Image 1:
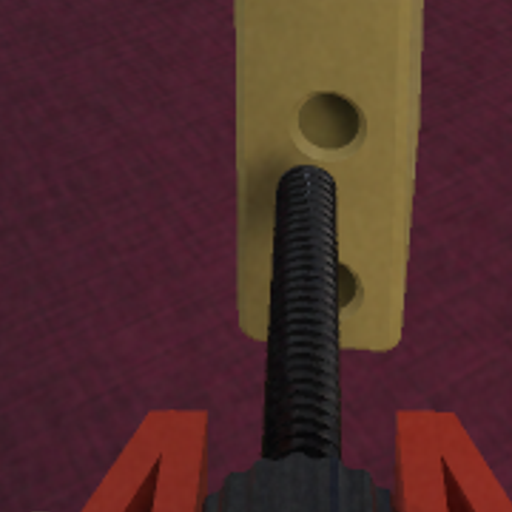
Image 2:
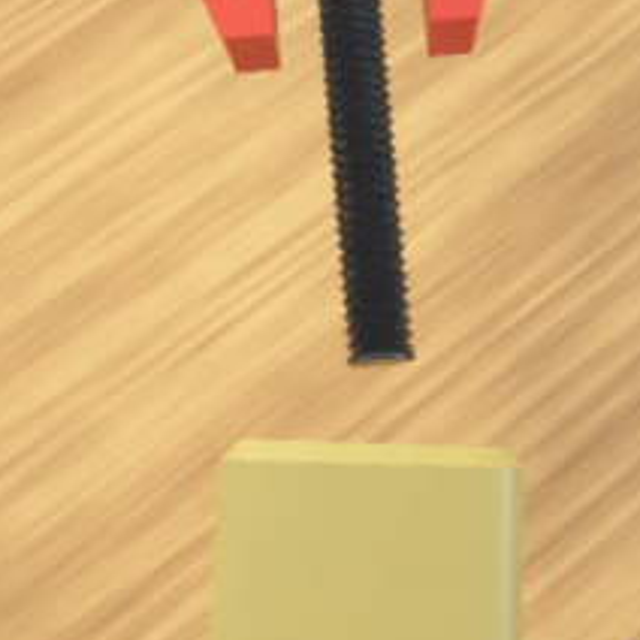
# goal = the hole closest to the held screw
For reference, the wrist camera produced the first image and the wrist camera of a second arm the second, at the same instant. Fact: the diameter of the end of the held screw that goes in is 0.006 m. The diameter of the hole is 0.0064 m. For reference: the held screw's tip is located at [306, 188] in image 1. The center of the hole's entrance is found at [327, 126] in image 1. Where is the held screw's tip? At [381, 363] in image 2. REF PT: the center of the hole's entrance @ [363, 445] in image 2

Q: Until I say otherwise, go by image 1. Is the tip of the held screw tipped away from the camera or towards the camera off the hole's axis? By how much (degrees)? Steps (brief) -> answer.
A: If it were straight, the held screw would be seen about 35° from end-on
It's seen about 37° from end-on
Its rear end leans 37 - 35 = 2° away from the camera, so its tip points towards the camera
Answer: towards, 2 deg
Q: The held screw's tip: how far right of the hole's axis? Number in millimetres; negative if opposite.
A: -0.7
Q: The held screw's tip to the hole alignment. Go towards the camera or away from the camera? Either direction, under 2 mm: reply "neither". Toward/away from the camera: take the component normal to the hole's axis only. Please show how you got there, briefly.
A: Image 1: tip at [306, 188], hole at [327, 126]
Image 2: tip at [381, 363], hole at [363, 445]
Let g be the gap along the axis, d the offset away from image 1's camera, and s the offset to the right in image 1
s ≈ -0.7 mm
In image 1 it looks 6.1 mm out along the axis: 0.53 g + 0.85 d = 6.1
In image 2 it looks 6.7 mm out along the axis: 1.0 g = 6.7
Solving: g = 6.7 mm, d = 3.0 mm
Answer: towards
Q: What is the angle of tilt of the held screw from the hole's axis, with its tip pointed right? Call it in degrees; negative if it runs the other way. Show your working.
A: Tip at [306, 188]
30 mm back along its center line: [301, 447]
If it were straight, that would be at [250, 430]
The difference has a component of 53.9 px right
At about 13.68 px/mm, that's 53.9 / 13.68 = 3.9 mm
Its rear end leans asin(3.9 / 30) = 7° that way, so its tip points left
Answer: -7
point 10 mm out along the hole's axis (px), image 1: [314, 184]
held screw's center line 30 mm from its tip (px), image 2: [351, 26]
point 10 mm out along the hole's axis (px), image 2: [368, 319]
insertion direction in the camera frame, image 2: [-0.03, 0.97, -0.24]
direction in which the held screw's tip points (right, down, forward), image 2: [0.10, 0.96, -0.28]
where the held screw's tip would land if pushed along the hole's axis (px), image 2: [378, 446]
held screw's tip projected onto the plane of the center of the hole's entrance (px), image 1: [315, 150]
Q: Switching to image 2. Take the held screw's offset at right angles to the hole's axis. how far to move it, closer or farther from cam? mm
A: closer, 2.8 mm
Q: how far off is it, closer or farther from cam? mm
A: farther, 2.8 mm
